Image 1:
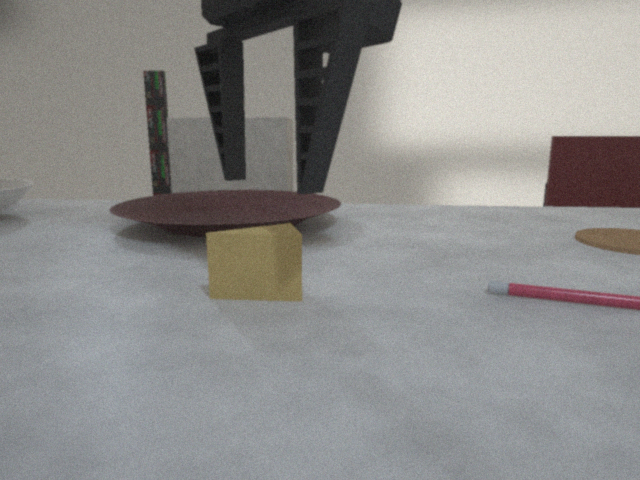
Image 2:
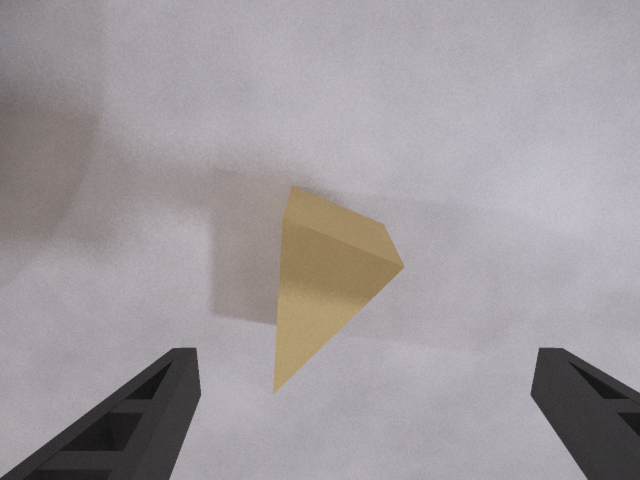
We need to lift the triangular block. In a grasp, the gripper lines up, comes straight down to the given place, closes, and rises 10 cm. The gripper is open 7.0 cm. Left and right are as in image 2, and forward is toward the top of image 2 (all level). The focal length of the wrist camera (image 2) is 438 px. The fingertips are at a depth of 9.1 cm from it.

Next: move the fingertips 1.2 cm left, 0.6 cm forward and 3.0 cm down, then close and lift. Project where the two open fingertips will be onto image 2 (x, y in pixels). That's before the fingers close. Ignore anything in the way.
(180, 285) and (442, 285)

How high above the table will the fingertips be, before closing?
3.5 cm

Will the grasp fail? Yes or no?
No
